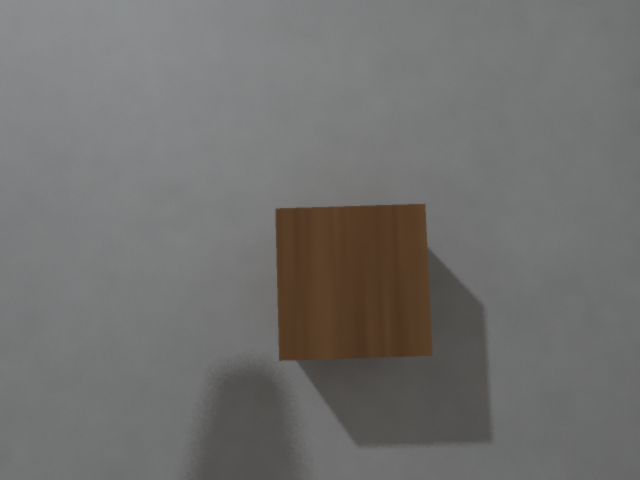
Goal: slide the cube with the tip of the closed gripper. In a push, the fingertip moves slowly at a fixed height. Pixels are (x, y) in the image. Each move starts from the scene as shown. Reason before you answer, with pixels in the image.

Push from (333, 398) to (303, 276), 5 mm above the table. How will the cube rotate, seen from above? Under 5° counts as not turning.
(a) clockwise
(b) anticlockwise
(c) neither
Center of mass: (349, 282)
Looking along the push, its line passes 15 mm left of the center of mass.
Pushing on the left turns it clockwise.
Answer: a

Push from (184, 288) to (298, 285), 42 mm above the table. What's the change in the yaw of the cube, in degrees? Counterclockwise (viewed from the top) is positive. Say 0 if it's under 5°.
Center of mass: (349, 282)
Looking along the push, its line passes 1 mm right of the center of mass.
That leaves almost no lever to turn it.
Answer: 0

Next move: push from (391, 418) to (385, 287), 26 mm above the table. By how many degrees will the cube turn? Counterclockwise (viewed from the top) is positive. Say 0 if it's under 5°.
Center of mass: (349, 282)
Looking along the push, its line passes 12 mm right of the center of mass.
Pushing on the right turns it counterclockwise.
Answer: 32
